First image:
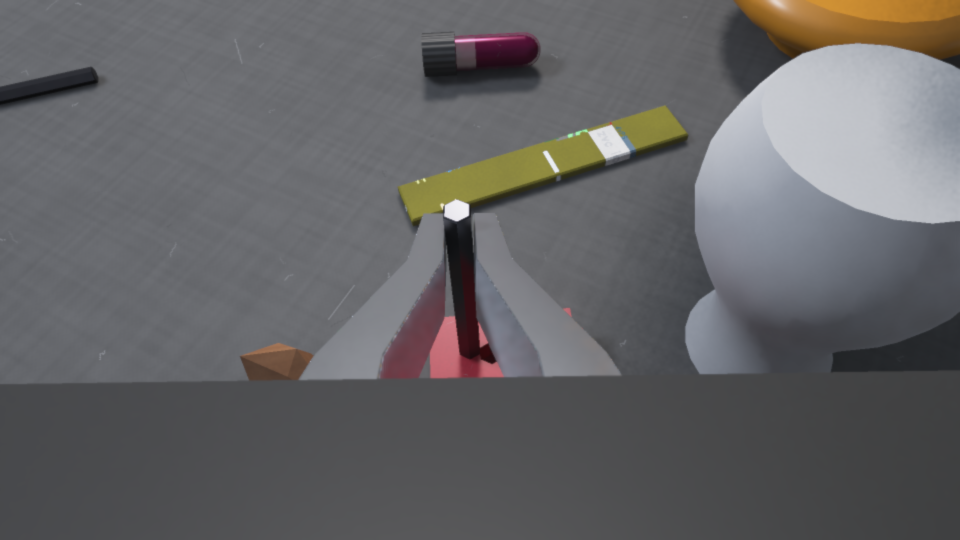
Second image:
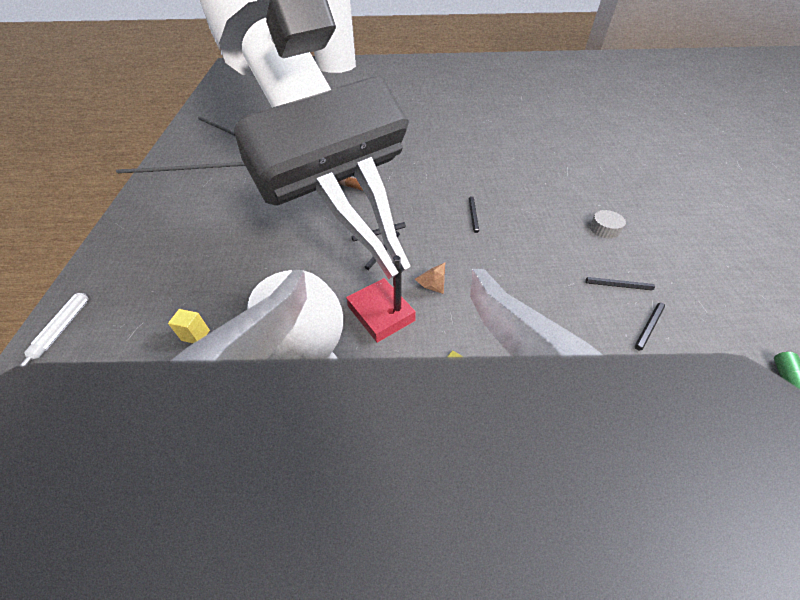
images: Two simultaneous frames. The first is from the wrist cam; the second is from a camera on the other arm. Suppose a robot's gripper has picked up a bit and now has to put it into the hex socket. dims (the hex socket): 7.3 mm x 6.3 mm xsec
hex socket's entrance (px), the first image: (491, 352)
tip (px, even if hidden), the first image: (469, 349)
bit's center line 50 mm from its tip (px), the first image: (459, 243)
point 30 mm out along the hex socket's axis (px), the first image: (488, 295)
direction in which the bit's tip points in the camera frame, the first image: [0.03, 0.57, 0.82]
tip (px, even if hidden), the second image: (397, 308)
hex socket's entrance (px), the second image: (391, 311)
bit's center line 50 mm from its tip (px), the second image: (397, 268)
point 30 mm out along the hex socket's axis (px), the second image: (390, 288)
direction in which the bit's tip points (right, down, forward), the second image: [0.00, 0.65, 0.76]
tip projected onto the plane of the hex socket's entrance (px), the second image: (397, 309)
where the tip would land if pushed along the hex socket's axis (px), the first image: (469, 350)
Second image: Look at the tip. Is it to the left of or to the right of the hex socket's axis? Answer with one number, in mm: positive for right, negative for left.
6
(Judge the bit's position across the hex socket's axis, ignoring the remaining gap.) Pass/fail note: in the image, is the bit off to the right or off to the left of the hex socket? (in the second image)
Off to the right
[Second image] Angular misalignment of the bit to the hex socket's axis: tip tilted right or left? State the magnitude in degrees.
0°
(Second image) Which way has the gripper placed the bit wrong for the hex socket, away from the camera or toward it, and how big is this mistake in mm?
Away from the camera, 2 mm.
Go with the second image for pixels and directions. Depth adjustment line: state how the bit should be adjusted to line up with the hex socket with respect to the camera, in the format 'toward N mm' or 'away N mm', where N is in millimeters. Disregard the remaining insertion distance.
toward 2 mm
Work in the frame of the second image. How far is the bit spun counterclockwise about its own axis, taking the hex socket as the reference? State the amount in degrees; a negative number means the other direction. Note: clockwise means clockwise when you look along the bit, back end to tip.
-2
